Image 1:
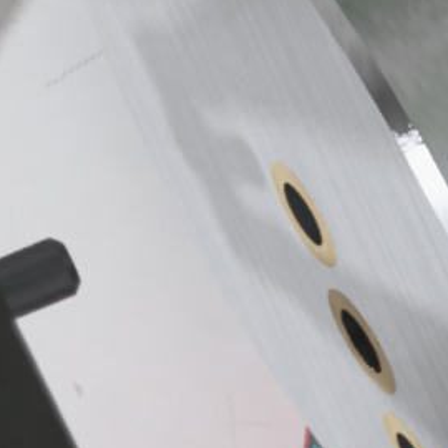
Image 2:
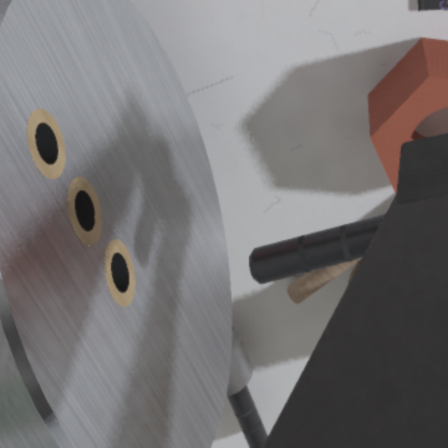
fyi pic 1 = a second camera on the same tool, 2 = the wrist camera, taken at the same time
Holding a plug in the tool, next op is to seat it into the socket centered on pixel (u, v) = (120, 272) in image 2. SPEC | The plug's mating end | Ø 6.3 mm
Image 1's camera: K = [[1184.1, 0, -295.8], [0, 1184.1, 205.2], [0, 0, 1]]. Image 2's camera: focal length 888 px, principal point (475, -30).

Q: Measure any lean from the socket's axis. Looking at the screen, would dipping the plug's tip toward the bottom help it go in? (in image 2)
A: Yes

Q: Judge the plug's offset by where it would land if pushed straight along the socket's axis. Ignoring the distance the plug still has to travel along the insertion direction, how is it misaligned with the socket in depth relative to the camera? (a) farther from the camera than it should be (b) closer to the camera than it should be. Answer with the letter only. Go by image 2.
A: a

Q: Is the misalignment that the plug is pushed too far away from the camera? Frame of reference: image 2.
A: Yes

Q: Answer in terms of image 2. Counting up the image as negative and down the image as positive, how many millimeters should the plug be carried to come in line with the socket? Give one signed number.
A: -5.5 mm

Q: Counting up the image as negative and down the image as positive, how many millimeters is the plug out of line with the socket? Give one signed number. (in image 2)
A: +5.5 mm
